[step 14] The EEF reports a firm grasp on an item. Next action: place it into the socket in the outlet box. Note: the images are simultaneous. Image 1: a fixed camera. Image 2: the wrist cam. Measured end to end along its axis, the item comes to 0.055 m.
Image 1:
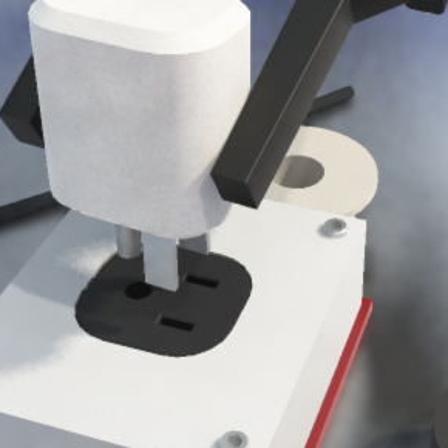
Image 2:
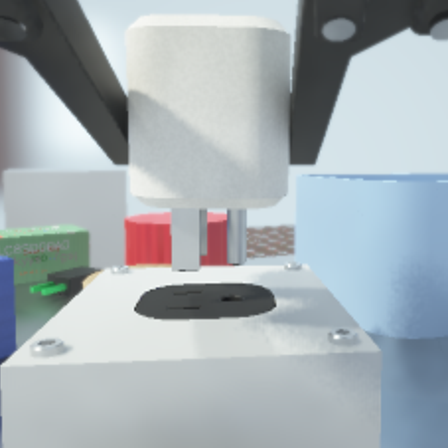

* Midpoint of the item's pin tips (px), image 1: (155,260)
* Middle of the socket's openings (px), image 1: (164,295)
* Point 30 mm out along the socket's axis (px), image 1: (152,175)
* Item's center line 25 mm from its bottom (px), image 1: (149,151)
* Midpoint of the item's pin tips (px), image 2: (212,262)
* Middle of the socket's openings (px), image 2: (207,298)
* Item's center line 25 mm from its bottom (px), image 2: (211,158)
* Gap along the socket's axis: 9 mm
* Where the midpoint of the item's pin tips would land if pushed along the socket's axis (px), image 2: (212,298)
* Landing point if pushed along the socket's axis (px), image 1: (159,293)

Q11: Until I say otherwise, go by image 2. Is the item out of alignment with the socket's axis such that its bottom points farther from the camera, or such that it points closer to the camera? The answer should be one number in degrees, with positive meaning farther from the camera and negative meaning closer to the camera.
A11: 5

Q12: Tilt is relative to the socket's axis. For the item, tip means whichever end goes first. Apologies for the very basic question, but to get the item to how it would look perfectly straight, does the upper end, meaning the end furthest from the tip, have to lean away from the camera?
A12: Yes

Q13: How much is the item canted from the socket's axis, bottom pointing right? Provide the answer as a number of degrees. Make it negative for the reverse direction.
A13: 0

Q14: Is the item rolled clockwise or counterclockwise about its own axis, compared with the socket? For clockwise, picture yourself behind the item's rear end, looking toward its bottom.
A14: Clockwise
